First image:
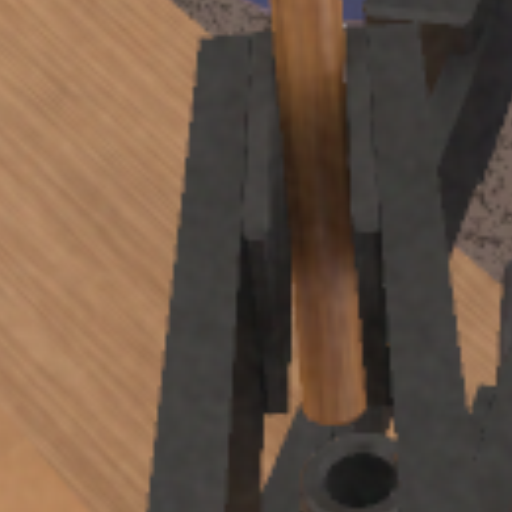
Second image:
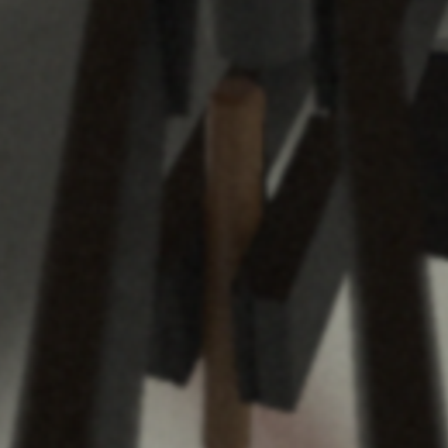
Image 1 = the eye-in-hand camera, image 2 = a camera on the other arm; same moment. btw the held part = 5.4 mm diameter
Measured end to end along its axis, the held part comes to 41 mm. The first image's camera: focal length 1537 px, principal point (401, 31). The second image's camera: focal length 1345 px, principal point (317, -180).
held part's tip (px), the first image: (335, 413)
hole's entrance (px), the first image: (360, 474)
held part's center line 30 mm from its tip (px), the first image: (310, 64)
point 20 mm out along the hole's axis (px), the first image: (343, 285)
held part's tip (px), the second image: (236, 87)
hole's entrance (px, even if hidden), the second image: (260, 37)
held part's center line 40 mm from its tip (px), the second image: (226, 438)
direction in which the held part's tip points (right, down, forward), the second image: [0.04, -0.97, -0.26]
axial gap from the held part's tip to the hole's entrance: 4.2 mm
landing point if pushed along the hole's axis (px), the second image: (233, 53)
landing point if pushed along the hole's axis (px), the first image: (338, 450)

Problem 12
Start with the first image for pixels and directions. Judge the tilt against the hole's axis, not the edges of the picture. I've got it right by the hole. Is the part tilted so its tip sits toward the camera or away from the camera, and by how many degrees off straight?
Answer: Tip toward the camera, 14°

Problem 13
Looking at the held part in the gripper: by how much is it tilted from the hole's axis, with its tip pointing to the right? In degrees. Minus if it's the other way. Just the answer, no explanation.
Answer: -1

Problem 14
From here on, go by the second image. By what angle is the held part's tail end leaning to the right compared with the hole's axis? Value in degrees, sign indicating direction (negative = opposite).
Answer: -5
